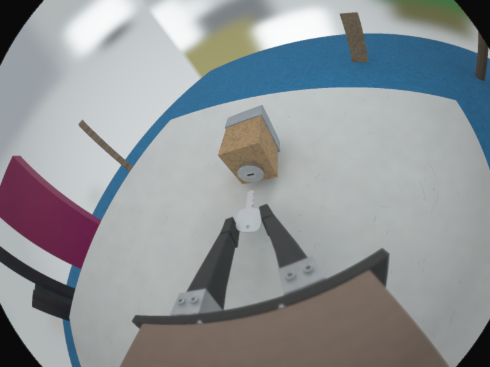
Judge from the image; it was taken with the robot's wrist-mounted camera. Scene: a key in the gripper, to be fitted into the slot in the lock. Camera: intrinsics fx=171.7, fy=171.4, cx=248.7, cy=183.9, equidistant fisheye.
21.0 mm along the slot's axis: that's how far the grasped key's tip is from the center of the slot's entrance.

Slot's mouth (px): (250, 174)
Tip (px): (251, 190)
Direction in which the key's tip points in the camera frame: [0.08, -0.81, 0.58]
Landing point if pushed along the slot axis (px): (253, 176)
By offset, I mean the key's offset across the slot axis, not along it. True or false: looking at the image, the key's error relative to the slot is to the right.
True
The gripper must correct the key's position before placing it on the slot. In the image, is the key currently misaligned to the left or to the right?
To the right
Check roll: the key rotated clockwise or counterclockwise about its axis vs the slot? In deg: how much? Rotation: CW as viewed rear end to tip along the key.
Unclear from this view: probably between 50° clockwise and 3° counterclockwise. I'd look again from closer, or from another side.
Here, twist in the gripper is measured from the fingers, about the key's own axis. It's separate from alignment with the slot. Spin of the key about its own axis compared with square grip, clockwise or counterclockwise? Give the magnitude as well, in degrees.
Hard to tell from this view: somewhere between 49° clockwise and 4° counterclockwise. A closer look or another angle would help.
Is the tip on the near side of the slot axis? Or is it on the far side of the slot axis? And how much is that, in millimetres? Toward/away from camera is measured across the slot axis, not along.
2.5 mm to the far side
